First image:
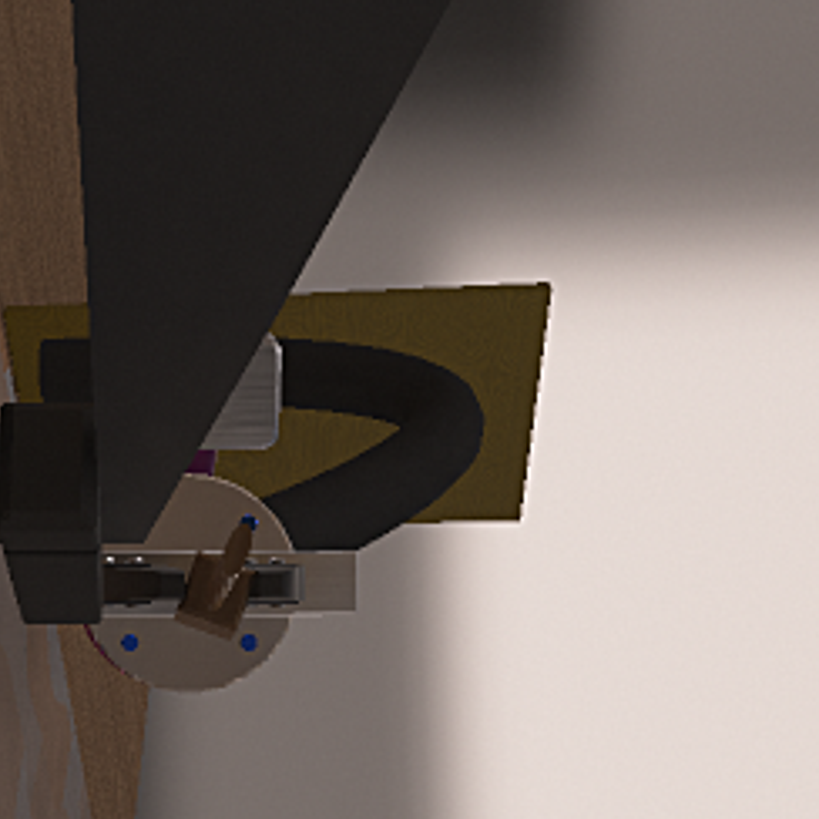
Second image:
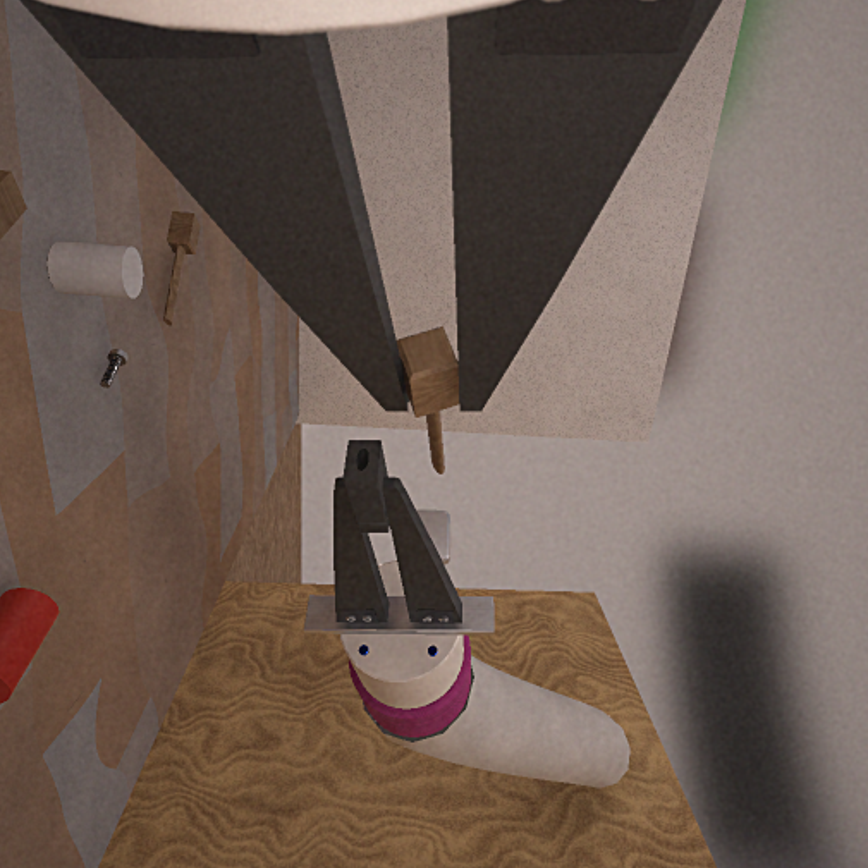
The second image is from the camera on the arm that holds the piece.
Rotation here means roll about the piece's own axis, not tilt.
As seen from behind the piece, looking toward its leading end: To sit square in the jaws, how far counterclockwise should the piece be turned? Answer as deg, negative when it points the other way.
-20
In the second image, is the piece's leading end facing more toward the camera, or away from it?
away
